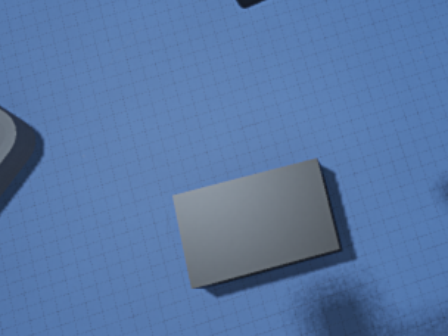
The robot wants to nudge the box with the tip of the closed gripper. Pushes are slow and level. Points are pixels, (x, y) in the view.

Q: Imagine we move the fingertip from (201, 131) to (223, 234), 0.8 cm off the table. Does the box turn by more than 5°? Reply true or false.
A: true
